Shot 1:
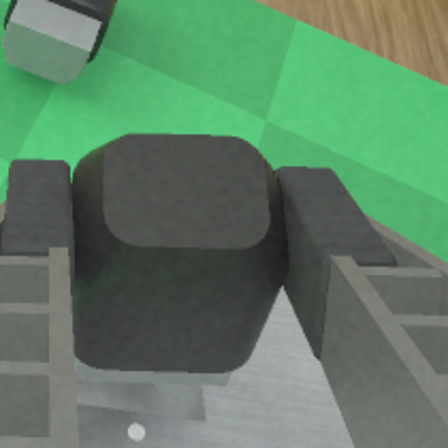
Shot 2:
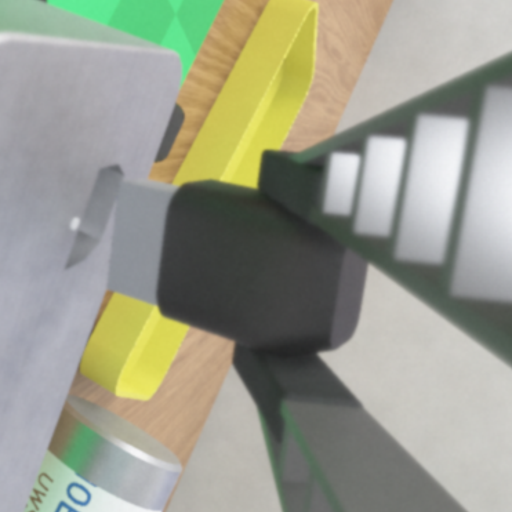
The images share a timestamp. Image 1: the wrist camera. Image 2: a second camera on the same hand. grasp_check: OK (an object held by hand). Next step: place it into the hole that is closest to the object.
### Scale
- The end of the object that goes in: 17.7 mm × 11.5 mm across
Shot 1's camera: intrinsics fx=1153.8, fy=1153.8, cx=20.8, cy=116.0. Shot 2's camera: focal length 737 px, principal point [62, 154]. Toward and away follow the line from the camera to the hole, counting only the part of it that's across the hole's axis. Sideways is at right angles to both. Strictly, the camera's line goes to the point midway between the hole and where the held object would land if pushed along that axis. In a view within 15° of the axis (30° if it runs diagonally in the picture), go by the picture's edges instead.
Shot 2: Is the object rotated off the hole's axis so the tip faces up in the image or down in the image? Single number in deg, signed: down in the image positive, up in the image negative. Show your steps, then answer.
Tip at [131, 231]
30 mm back along its center line: [310, 279]
If it were straight, that would be at [306, 318]
The difference has a component of 35.3 px up in the image
At about 6.92 px/mm, that's 35.3 / 6.92 = 5.1 mm
Its tail end leans asin(5.1 / 30) = 10° that way, so its tip points down in the image
=> 10
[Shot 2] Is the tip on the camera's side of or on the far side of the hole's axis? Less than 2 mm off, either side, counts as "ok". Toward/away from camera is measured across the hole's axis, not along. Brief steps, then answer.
Shot 2: tip at [131, 231], hole at [97, 214]
Shot 1: tip at [149, 338], hole at [131, 368]
Let g be the gap along the axis, d the offset away from shot 2's camera, and s the offset downward in shot 2
s ≈ 0.0 mm
In shot 2 it looks 6.3 mm out along the axis: 0.94 g + 0.33 d = 6.3
In shot 1 it looks 4.1 mm out along the axis: 0.61 g + 0.78 d + 0.14 s = 4.1
Solving: g = 6.7 mm, d = 0.0 mm
=> ok
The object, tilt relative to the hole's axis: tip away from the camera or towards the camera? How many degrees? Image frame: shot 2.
Away, 15 degrees
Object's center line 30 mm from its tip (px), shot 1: [178, 218]
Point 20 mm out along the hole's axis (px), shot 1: [188, 274]
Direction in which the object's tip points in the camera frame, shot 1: [0.00, 0.55, 0.83]
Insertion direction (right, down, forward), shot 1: [-0.25, 0.68, 0.69]
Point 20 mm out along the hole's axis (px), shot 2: [205, 267]
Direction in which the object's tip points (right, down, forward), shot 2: [-0.78, -0.16, 0.61]
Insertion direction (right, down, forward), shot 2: [-0.83, -0.39, 0.40]
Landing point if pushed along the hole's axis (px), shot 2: [98, 214]
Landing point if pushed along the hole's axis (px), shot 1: [131, 366]
